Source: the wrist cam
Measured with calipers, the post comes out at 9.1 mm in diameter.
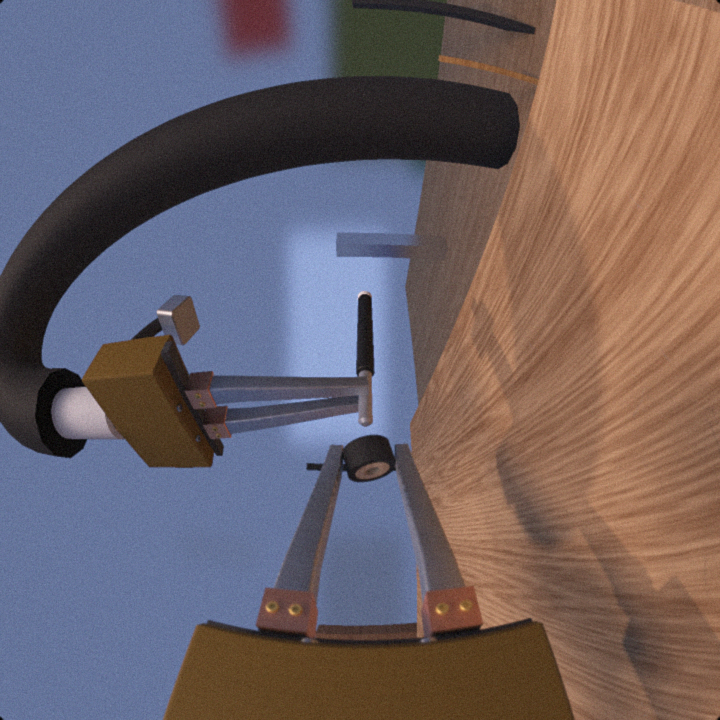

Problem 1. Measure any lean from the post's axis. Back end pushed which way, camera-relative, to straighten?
Toward the camera.
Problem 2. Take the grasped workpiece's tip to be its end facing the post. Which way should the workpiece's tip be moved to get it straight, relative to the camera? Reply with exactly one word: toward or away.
away
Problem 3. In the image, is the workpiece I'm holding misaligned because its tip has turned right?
No
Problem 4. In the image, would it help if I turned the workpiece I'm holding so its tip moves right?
Yes
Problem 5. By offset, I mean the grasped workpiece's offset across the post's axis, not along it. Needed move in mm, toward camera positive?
3.9 mm
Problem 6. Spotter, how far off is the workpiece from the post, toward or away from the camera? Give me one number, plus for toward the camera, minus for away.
-3.9 mm
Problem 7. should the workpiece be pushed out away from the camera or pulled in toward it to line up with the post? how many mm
pulled in toward the camera, 3.9 mm
